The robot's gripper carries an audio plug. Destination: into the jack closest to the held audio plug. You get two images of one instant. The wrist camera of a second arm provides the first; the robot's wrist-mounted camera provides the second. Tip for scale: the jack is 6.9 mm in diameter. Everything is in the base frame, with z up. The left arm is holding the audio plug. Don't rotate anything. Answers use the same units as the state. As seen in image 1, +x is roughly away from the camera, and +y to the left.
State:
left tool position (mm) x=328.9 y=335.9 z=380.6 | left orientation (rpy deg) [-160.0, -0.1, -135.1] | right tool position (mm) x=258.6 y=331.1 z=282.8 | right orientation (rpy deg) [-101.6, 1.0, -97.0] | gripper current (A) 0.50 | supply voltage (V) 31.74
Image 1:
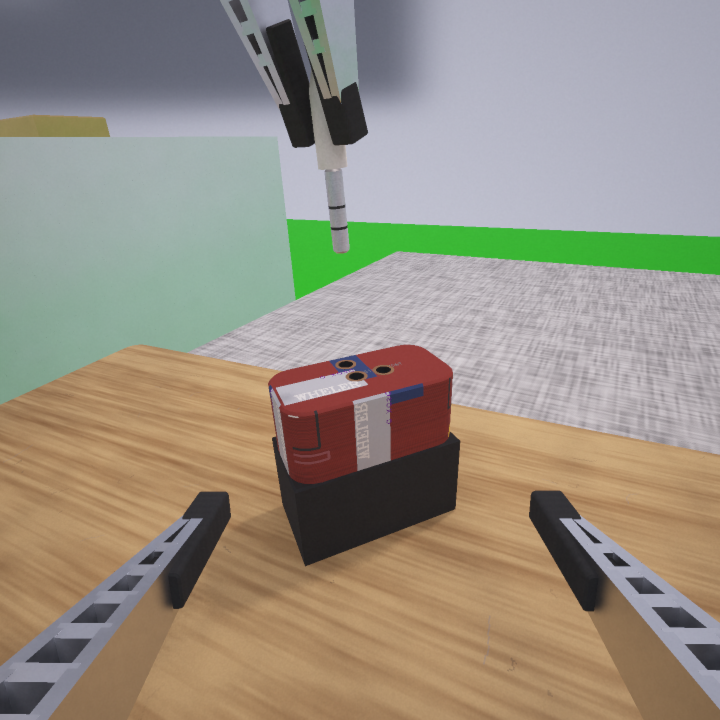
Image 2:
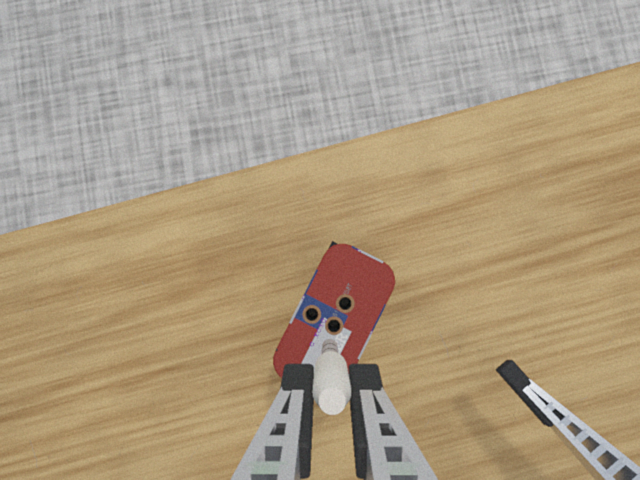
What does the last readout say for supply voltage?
31.74 V

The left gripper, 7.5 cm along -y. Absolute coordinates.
x=328.9 y=260.9 z=380.6
